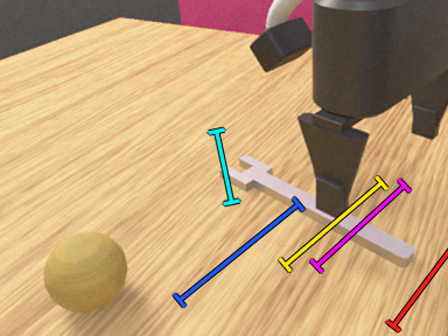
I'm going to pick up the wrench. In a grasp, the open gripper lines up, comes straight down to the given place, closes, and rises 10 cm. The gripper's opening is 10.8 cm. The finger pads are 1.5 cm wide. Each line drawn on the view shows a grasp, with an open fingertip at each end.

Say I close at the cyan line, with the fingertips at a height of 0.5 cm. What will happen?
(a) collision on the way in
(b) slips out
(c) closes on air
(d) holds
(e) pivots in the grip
b
